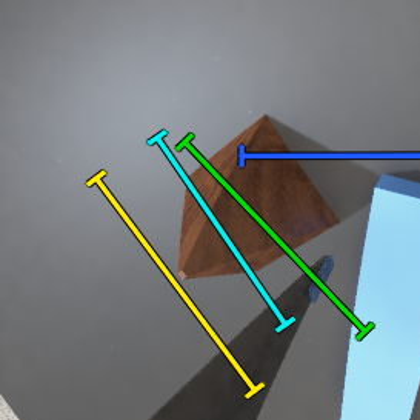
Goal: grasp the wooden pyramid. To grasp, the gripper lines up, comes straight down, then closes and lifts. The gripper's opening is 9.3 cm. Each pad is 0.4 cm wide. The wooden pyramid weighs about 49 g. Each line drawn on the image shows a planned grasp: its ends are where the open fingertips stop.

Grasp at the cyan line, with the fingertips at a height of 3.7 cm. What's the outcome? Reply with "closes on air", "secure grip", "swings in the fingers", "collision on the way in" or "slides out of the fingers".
secure grip
